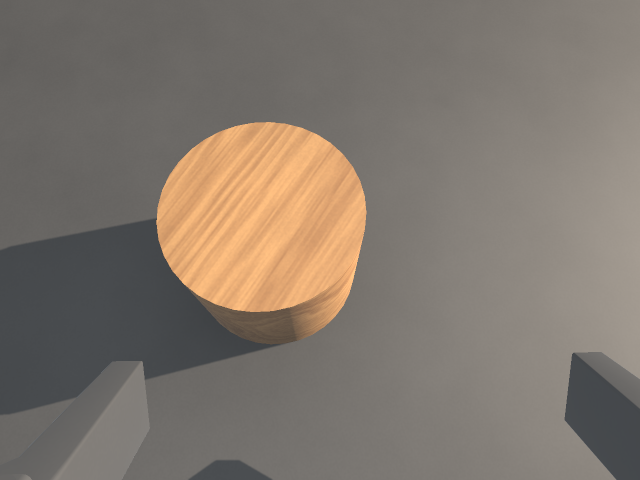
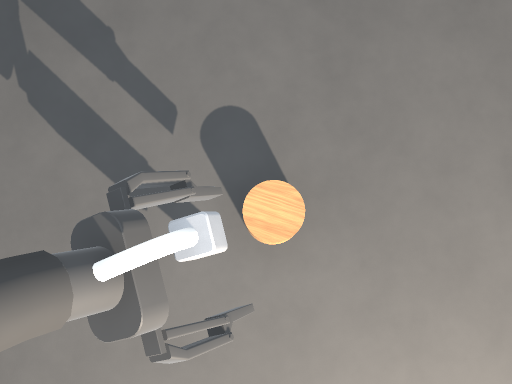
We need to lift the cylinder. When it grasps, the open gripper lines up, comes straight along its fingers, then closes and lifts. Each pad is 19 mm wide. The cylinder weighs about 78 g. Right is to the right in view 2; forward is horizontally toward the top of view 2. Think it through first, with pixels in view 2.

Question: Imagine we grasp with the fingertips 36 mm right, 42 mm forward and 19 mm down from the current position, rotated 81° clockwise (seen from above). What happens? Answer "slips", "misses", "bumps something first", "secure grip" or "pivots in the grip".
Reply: Open fingertips: (219, 229) and (317, 186)
Their height above the table: 29 mm
Way in: clear.
The fingers overlap it by 29 mm from their tips.
Width at the pads: 57 mm
Once gripped, the pads press on it head-on.
Weight: about 78 g
Center of mass: (273, 213)
The pads can hold that.
Answer: secure grip
